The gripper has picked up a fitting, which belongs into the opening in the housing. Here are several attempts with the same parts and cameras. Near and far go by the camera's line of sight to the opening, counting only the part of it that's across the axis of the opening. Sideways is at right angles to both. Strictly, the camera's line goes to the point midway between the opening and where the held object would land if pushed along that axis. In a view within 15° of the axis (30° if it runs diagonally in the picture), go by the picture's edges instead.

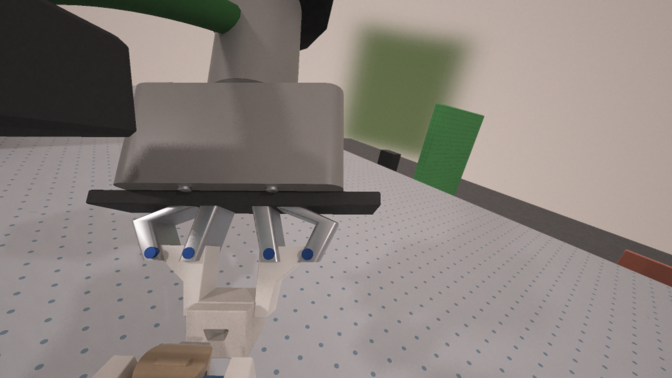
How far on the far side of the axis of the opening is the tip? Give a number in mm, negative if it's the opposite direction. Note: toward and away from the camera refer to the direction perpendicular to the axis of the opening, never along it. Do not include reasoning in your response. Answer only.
-1.4
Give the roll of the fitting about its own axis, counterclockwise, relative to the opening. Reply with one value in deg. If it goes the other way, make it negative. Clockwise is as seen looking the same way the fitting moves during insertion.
-7
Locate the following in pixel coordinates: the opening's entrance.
[216, 335]
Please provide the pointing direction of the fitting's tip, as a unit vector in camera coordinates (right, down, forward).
[-0.15, 0.02, 0.99]
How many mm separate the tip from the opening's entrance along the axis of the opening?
11.9 mm

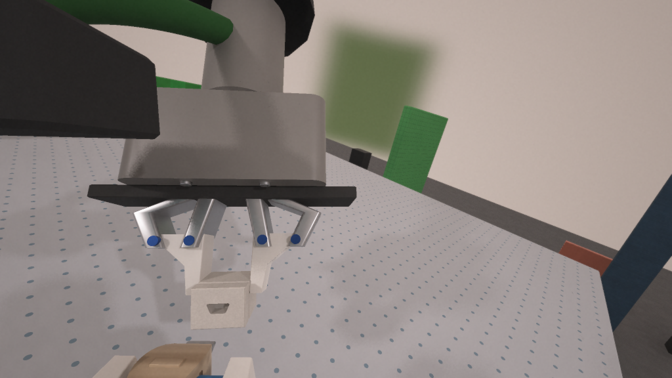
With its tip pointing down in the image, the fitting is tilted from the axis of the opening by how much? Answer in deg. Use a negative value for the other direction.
0
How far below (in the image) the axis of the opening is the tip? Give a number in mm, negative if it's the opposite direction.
-0.5
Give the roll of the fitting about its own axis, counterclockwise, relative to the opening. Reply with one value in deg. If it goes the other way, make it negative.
0
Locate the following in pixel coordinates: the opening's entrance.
[217, 308]
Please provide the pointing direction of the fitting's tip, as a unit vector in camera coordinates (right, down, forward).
[0.01, 0.00, 1.00]
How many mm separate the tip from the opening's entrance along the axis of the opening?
27.3 mm

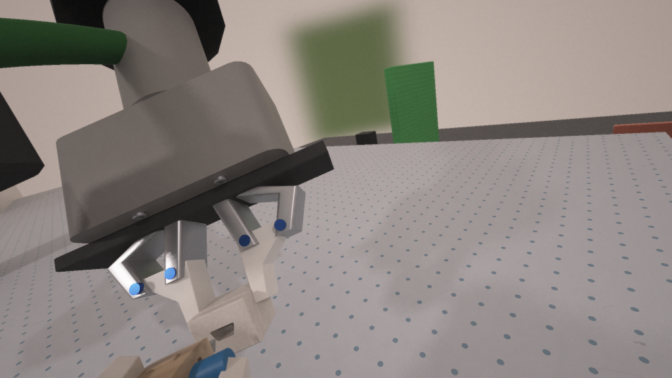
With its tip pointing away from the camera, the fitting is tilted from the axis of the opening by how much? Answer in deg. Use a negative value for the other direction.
3
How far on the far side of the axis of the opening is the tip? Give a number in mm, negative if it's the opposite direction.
-0.3
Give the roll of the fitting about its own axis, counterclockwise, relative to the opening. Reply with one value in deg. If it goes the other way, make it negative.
1
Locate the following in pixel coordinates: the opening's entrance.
[223, 332]
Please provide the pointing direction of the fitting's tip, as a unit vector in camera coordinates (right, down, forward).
[-0.02, 0.06, 1.00]
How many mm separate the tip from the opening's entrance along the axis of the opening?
11.6 mm

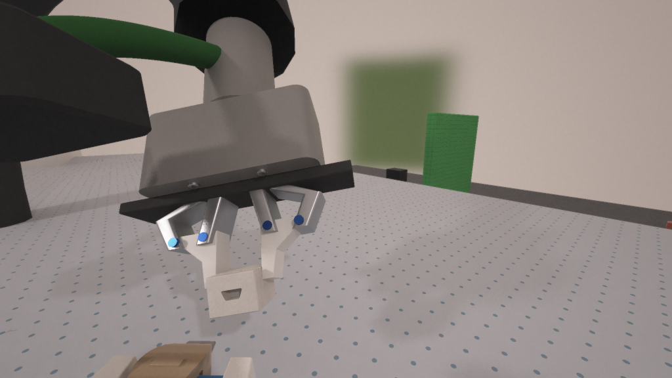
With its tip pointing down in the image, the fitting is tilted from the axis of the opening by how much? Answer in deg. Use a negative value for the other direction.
-7
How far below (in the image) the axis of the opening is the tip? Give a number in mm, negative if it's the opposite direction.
7.7
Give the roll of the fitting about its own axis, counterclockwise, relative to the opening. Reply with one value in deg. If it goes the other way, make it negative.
-11
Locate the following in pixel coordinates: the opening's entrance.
[231, 294]
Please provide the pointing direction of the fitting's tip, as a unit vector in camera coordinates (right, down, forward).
[0.01, 0.00, 1.00]
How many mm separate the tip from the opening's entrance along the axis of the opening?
28.0 mm

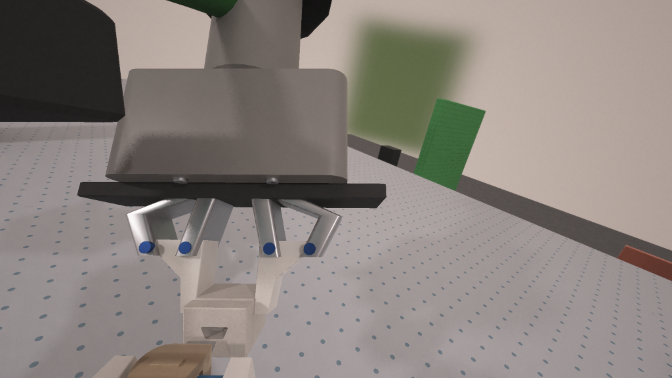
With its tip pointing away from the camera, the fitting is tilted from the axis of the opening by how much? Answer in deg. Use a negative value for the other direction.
0
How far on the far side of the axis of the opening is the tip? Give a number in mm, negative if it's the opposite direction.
0.0
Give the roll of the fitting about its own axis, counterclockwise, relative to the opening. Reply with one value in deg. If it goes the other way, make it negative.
0
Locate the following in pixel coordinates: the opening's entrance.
[214, 333]
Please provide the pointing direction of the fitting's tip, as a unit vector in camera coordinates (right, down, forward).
[0.01, 0.00, 1.00]
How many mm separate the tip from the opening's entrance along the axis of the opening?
7.6 mm

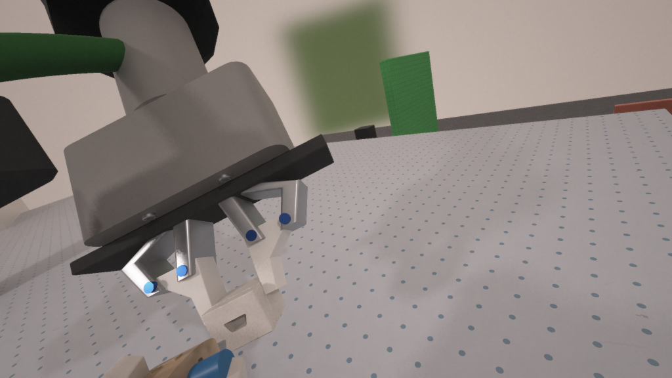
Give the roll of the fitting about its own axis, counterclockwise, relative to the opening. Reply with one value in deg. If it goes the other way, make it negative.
1
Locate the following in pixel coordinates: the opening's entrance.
[236, 324]
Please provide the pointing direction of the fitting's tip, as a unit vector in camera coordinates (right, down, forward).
[0.15, 0.07, 0.99]
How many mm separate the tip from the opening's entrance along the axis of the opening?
15.5 mm

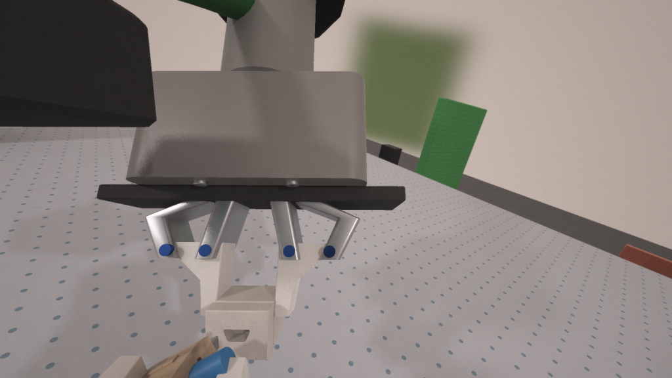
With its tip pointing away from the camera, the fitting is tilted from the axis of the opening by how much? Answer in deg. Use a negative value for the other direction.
0
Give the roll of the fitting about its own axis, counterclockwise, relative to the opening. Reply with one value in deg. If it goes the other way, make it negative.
29
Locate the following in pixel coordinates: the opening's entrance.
[236, 335]
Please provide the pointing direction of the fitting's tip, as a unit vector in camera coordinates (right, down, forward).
[0.01, 0.00, 1.00]
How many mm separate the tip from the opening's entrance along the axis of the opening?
8.0 mm

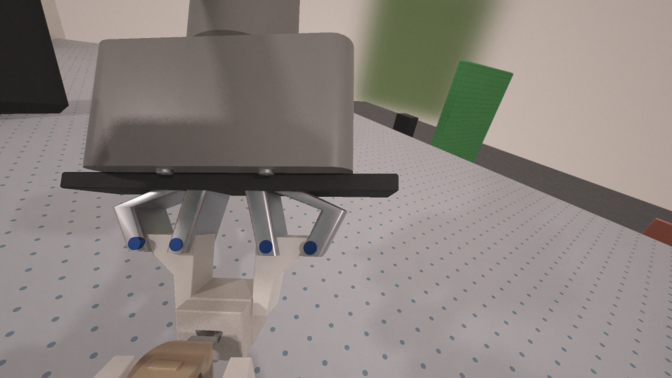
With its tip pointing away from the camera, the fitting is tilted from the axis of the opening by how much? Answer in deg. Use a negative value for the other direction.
0
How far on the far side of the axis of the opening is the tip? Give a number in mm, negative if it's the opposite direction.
0.0
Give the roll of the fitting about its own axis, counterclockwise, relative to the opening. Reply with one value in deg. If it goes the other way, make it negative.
0
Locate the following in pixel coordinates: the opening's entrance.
[209, 336]
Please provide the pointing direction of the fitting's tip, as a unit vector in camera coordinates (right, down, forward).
[0.07, -0.12, 0.99]
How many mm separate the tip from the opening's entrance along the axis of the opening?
2.4 mm
